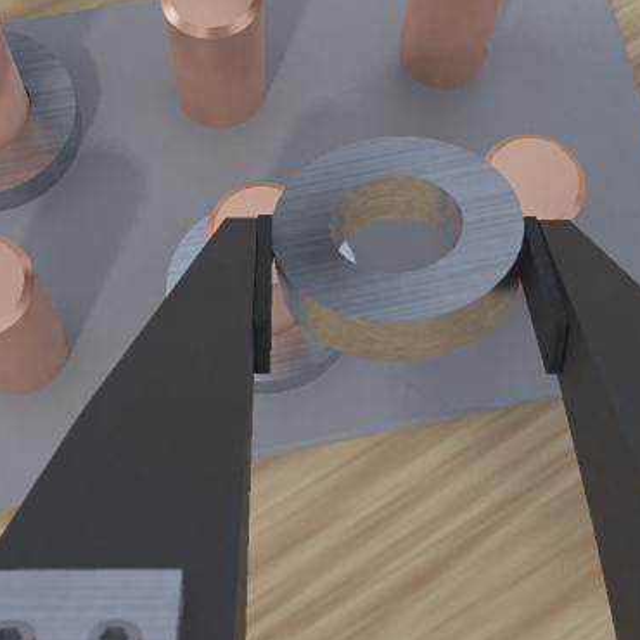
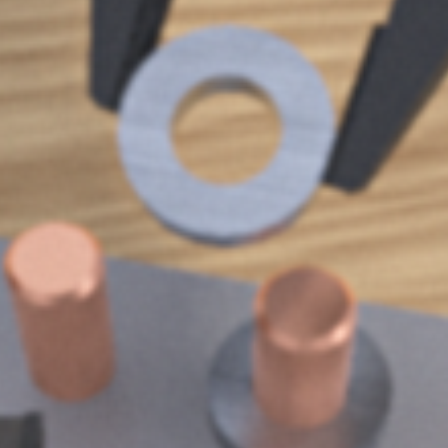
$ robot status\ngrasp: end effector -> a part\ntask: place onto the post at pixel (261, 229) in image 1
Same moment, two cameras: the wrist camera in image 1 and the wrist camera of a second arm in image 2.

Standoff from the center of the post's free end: 17.8 mm
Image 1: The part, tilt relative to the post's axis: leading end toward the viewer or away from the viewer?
Toward
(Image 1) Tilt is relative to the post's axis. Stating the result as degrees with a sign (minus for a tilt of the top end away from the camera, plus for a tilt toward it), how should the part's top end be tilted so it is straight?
+21°
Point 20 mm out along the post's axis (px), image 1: [258, 177]
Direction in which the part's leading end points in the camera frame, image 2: [0.09, 0.09, 0.99]
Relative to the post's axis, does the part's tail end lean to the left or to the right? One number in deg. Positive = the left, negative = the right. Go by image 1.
8
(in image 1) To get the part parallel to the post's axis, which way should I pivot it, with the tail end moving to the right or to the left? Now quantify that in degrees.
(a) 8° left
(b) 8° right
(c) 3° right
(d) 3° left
b
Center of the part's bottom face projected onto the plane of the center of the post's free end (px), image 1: [388, 304]
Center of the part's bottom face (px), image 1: [398, 265]
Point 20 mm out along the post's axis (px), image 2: [311, 233]
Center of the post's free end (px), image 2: [306, 303]
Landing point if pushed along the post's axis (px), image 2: [228, 211]
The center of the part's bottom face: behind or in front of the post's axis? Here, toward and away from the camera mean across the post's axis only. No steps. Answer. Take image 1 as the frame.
In front
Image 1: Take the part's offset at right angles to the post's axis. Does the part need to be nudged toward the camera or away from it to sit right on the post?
Away from it
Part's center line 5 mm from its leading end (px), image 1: [397, 241]
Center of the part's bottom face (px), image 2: [228, 146]
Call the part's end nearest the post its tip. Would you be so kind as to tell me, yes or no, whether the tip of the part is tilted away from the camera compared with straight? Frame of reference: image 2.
Yes
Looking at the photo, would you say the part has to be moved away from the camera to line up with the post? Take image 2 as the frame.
No
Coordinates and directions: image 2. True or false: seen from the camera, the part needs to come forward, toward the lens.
True
